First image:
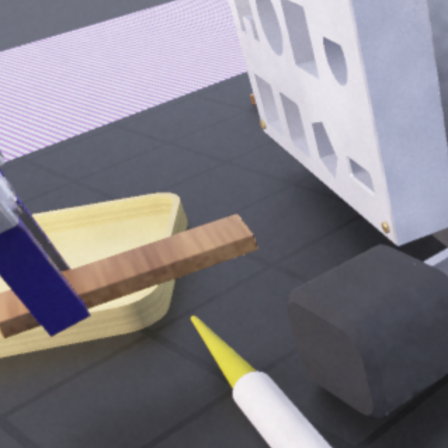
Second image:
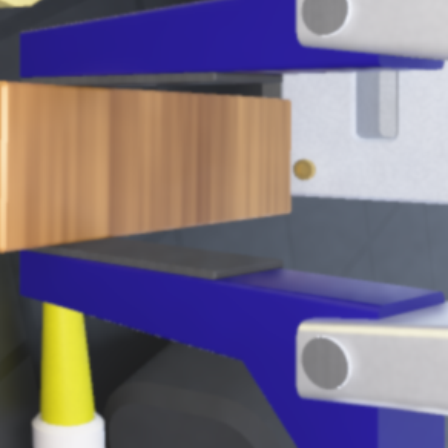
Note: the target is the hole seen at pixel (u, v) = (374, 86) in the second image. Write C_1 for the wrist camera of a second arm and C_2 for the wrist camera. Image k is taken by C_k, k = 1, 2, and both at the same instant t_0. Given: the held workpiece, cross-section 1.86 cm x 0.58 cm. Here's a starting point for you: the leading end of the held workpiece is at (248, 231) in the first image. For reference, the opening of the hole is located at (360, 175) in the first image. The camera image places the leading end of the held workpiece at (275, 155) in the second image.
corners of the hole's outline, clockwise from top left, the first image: (346, 156), (370, 174), (374, 194), (350, 176)
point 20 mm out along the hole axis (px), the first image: (307, 192)
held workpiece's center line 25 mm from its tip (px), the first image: (170, 257)
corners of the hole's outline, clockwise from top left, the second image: (354, 35), (394, 33), (394, 139), (354, 138)
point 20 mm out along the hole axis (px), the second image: (337, 84)
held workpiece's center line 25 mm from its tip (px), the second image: (202, 158)
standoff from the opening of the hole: 45.4 mm
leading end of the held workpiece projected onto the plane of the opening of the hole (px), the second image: (369, 147)
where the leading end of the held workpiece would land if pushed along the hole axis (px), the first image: (374, 188)
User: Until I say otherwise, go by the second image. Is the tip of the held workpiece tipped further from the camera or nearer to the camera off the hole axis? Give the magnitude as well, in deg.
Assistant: nearer, 1°
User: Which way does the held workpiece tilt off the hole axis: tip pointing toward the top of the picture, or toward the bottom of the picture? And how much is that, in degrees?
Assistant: down, 1°
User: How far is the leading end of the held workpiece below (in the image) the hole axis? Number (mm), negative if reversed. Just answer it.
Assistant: 12.1
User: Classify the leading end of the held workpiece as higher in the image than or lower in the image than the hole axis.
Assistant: lower
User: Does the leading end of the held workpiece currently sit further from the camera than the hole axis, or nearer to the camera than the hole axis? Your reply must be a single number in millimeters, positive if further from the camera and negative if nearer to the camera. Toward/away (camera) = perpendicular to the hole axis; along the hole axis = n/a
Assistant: 1.1
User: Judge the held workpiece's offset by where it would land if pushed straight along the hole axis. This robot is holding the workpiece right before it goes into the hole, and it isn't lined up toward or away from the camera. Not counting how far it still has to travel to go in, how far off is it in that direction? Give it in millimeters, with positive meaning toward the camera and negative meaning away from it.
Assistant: -1.1 mm
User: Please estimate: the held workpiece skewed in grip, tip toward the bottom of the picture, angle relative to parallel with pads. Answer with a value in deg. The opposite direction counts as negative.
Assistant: 1
